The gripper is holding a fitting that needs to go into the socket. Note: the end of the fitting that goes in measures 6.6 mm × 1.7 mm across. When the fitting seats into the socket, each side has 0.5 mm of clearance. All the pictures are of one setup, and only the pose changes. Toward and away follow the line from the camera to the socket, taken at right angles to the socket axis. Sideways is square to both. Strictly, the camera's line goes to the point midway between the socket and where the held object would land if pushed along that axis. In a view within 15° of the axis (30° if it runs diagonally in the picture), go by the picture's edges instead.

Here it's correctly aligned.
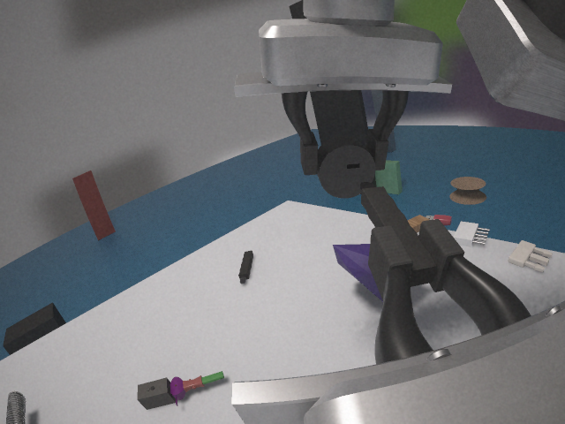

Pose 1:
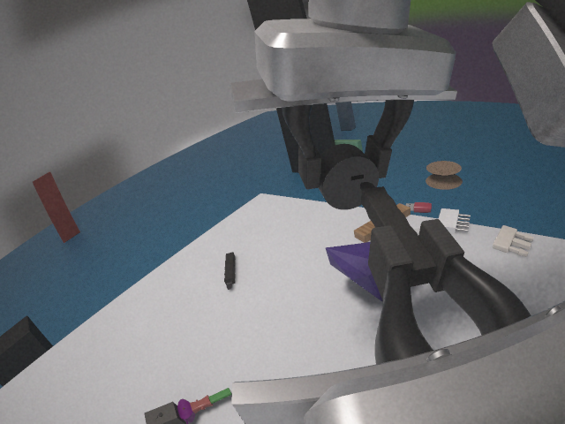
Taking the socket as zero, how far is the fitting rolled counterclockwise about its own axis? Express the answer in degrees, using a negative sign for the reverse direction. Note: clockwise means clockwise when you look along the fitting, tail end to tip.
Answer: 0

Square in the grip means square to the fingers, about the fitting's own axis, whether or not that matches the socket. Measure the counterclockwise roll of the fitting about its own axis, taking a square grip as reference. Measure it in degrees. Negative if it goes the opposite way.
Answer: 0

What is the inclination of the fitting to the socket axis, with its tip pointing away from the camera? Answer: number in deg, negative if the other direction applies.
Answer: 8

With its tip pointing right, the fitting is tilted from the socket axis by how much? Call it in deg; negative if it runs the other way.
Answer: 4
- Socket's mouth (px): [357, 177]

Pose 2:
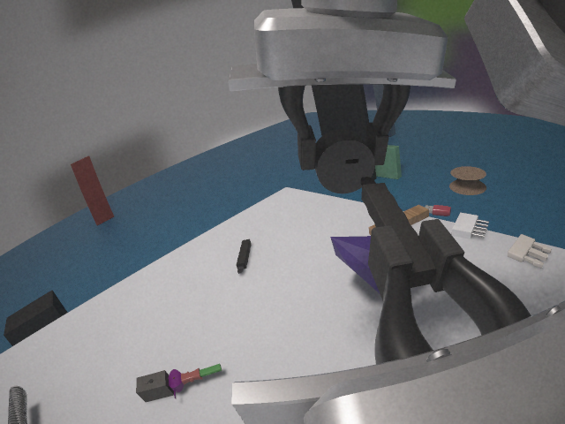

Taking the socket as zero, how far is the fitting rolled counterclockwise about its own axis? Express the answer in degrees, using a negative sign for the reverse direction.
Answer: 0

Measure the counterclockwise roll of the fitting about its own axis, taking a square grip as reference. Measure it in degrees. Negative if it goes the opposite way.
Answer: 0

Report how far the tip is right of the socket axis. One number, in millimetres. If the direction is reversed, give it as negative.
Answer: 1

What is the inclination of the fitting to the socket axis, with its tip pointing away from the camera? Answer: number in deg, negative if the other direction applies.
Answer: 0

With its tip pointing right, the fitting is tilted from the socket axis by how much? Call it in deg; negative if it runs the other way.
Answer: 0
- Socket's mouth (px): [352, 161]

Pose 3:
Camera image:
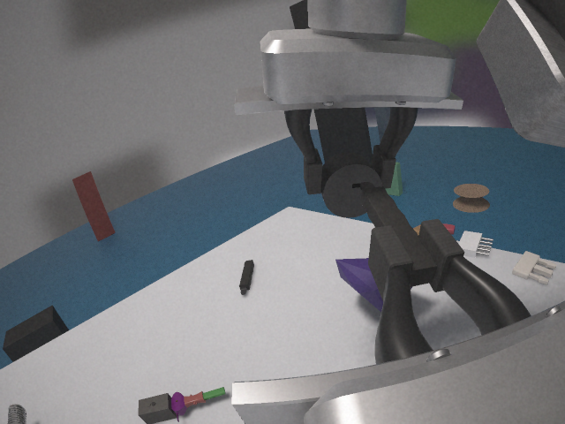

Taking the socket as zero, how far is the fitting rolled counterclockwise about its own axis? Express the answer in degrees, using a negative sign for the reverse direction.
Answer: 0

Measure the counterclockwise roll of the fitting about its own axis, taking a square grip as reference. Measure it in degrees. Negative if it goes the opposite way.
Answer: 0

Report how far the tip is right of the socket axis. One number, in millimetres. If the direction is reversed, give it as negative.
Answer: 3

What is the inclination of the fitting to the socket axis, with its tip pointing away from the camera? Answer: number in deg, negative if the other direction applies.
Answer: 0

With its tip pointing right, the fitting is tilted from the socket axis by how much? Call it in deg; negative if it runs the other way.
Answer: 0
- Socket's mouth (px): [359, 185]

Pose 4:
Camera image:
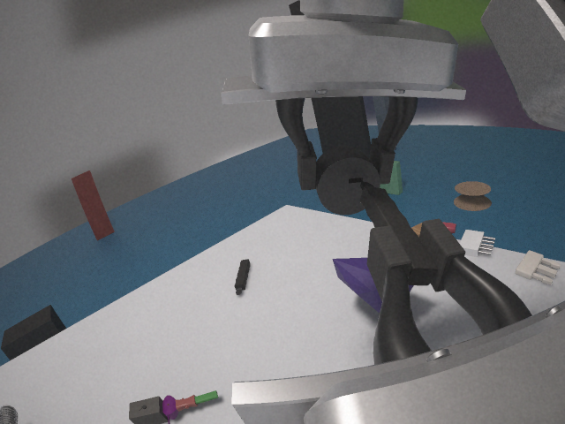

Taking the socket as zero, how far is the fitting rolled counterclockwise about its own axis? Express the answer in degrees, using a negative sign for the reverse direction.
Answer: -16

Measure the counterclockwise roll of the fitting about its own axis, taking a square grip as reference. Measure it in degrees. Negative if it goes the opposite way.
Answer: -16

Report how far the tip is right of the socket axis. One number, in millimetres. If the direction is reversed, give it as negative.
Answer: 3

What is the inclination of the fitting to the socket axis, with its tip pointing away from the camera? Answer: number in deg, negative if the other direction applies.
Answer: 0

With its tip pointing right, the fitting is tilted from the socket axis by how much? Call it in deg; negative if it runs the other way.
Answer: 0
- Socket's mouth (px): [355, 180]
